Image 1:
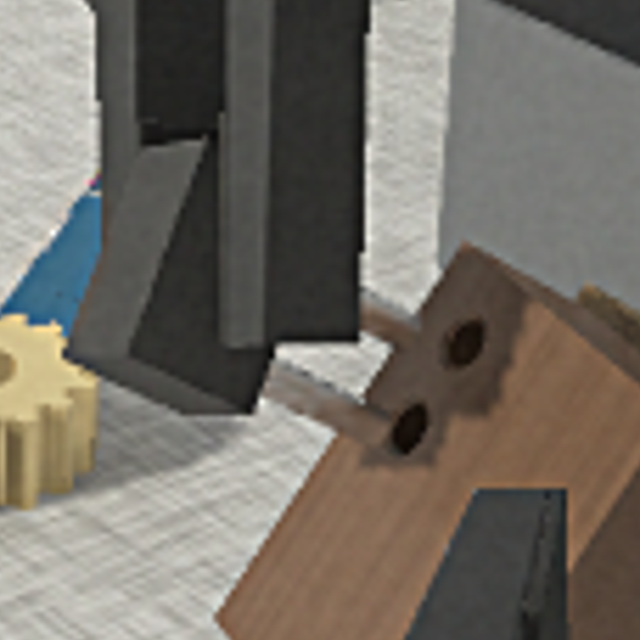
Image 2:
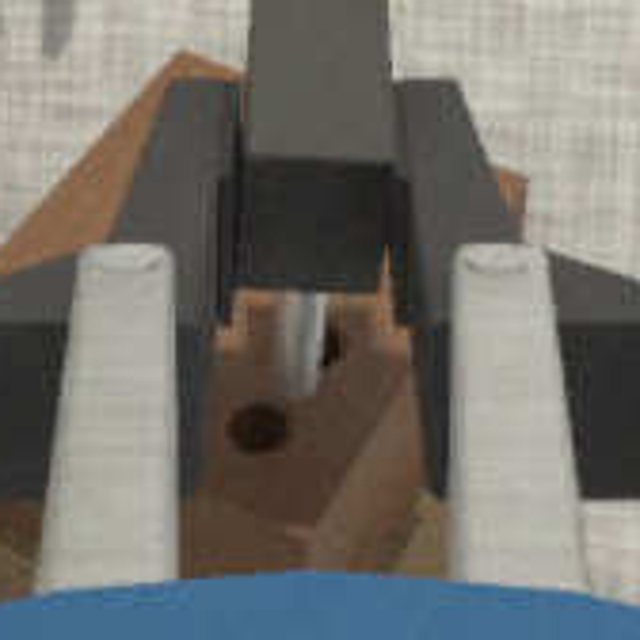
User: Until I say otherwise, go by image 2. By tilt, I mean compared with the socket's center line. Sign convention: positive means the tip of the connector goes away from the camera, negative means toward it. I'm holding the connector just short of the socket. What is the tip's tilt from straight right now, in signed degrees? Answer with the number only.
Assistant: 2
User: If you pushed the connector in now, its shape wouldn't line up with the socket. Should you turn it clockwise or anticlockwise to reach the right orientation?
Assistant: Turn it clockwise.
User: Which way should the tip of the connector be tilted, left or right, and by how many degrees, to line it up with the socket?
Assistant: Right, 3 degrees
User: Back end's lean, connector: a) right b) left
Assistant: a
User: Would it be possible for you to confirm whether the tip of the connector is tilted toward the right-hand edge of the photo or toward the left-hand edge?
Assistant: It is tilted toward the left-hand edge.
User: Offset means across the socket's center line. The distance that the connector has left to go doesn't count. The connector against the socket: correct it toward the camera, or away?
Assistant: toward the camera
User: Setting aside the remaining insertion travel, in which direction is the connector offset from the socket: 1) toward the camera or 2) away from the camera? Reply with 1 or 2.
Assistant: 2
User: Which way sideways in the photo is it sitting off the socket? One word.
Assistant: right
